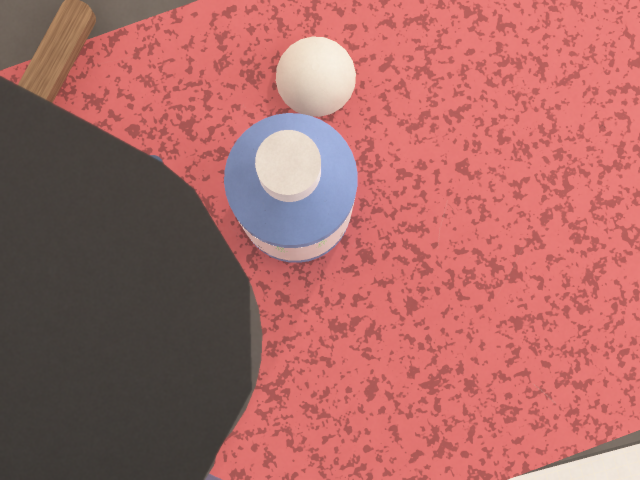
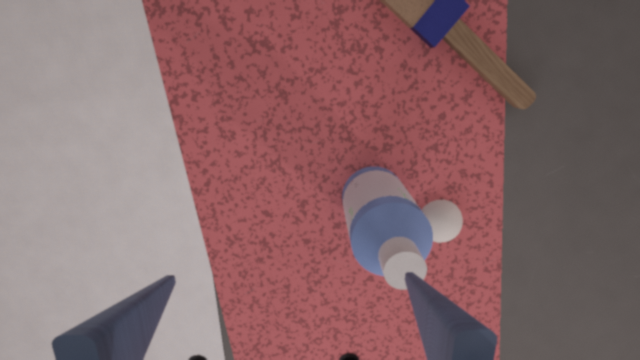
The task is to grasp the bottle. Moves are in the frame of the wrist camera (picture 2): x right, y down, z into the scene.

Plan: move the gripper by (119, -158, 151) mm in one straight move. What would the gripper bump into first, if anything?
Nothing

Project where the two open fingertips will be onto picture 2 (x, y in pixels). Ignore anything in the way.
(402, 25) and (510, 25)

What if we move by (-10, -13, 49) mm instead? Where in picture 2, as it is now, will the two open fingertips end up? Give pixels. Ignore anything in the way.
(195, 227) and (362, 225)

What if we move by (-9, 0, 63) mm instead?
(204, 247) and (360, 246)

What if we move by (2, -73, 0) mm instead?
(179, 83) and (409, 81)

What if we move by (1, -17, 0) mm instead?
(178, 234) and (408, 232)

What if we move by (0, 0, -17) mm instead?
(154, 293) and (416, 290)

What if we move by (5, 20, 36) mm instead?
(217, 300) and (397, 297)

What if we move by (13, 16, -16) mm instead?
(196, 342) and (455, 338)

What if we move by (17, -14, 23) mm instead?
(235, 232) and (431, 230)
